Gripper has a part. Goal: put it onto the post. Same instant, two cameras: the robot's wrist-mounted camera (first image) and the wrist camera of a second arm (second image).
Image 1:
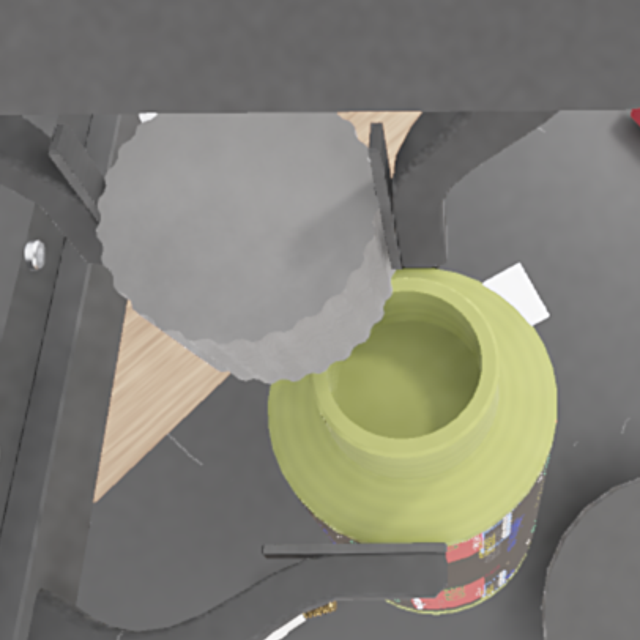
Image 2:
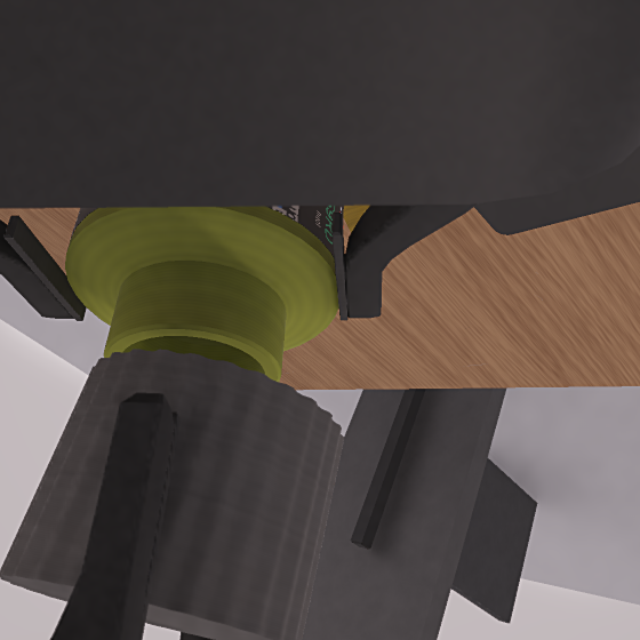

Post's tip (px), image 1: (403, 361)
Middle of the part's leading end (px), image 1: (279, 266)
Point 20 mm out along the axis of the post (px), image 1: (392, 310)
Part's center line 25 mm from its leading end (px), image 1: (240, 209)
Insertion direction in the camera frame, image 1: [0.06, 0.51, 0.86]
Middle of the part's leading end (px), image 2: (218, 413)
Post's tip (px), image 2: (193, 371)
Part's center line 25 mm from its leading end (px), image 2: (157, 600)
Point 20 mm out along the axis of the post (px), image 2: (175, 481)
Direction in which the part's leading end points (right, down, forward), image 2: [0.20, -0.83, 0.53]
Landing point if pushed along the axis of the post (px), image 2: (231, 318)
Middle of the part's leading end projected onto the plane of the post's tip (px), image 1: (297, 308)

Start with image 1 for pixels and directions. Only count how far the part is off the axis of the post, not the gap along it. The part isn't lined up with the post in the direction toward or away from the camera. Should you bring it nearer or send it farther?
Nearer

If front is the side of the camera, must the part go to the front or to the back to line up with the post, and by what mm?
To the front, 15.6 mm.

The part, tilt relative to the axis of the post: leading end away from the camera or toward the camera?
Away

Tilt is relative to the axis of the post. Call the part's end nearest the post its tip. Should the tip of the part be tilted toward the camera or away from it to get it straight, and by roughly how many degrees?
Toward the camera, 10°

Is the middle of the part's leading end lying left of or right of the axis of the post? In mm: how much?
Left, 14.1 mm
